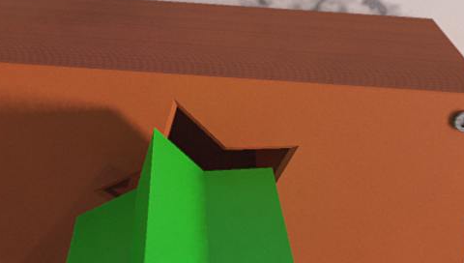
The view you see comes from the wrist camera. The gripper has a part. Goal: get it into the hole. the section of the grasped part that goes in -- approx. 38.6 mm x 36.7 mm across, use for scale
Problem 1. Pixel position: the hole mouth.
(203, 198)
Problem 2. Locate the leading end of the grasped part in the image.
(182, 216)
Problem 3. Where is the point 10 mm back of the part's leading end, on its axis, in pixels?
(182, 245)
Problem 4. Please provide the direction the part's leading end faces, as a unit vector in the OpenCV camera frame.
[-0.04, -0.30, 0.95]
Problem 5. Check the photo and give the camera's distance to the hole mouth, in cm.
16.7 cm
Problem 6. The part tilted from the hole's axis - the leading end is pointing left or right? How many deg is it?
Left, 3°
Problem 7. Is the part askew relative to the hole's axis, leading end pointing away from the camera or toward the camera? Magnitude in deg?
0°
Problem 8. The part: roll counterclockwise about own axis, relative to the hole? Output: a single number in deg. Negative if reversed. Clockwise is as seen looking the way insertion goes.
0
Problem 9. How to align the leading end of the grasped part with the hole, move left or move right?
Right
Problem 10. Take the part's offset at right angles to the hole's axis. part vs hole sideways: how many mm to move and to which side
4 mm, right
